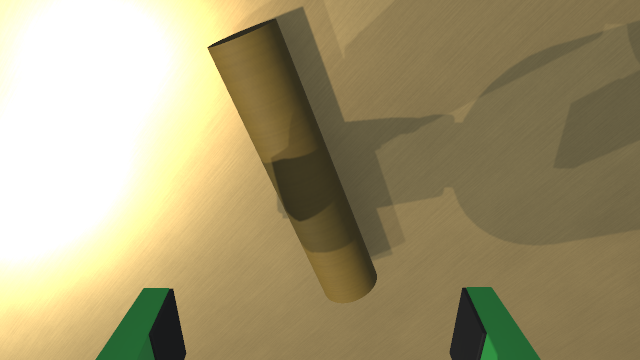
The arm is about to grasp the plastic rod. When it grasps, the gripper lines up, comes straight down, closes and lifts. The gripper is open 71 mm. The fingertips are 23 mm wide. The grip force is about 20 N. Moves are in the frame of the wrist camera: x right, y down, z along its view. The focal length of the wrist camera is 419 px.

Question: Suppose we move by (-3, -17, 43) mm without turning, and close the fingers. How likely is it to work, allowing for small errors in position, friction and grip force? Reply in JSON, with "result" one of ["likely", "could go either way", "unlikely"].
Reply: {"result": "likely"}

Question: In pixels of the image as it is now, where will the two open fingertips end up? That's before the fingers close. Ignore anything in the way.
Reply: (210, 235) and (408, 234)

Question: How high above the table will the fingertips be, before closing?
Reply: 10 mm

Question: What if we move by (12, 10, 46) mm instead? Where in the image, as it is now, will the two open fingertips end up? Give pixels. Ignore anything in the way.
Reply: (254, 307) and (447, 307)

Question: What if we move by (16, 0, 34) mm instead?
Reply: (261, 288) and (470, 287)

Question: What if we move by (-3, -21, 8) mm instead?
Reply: (177, 236) and (433, 236)

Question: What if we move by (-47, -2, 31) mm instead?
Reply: (71, 284) and (285, 283)
